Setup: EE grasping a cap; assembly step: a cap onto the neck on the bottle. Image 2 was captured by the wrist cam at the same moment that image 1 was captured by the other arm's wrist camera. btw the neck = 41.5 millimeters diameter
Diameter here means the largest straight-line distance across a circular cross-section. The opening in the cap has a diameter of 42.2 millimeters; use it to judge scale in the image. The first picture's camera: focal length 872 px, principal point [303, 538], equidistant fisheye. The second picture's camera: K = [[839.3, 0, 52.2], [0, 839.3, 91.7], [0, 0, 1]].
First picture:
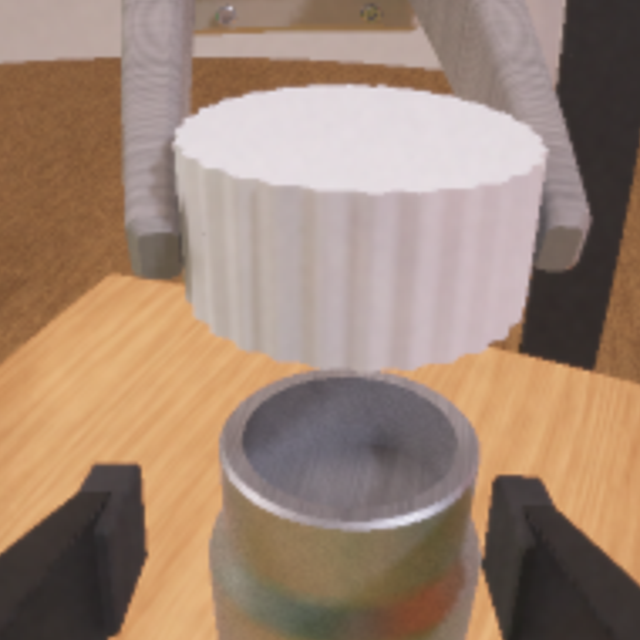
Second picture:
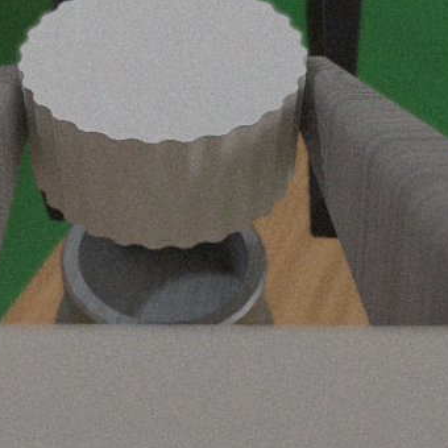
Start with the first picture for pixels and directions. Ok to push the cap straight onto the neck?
Yes. It's lined up and straight, so push it straight on.
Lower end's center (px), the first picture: [355, 281]
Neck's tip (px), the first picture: [350, 436]
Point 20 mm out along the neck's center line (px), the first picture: [354, 326]
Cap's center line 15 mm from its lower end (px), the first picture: [359, 181]
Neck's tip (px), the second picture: [161, 253]
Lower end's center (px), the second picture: [160, 151]
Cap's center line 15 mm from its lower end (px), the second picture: [160, 85]
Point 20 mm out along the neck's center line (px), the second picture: [160, 180]
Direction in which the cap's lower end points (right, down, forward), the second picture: [0.09, 0.79, 0.60]
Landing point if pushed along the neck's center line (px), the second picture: [162, 253]
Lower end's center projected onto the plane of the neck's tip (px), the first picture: [349, 436]
